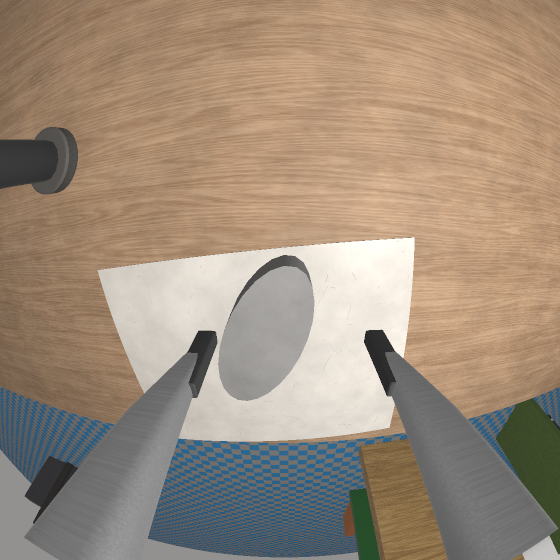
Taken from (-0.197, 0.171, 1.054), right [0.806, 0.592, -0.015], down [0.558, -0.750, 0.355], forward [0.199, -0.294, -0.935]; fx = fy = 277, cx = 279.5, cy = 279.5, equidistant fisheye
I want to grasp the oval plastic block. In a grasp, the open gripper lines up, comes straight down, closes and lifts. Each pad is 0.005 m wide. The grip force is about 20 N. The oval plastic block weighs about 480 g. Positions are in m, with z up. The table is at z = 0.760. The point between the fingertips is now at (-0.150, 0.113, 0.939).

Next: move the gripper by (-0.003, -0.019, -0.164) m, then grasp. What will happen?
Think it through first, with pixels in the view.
Open fingertips: (240, 263) and (309, 263)
Their height above the table: 0.015 m
Way in: clear.
The fingers overlap it by 0.024 m from their tips.
They meet a corner or a slope.
That's too steep for friction to hold.
Answer: It slips out as the fingers close.

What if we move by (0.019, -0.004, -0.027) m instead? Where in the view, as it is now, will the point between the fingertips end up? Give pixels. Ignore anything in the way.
(312, 333)

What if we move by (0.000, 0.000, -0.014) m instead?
(291, 323)

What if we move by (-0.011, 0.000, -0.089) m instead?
(277, 268)

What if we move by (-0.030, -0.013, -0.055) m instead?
(241, 282)
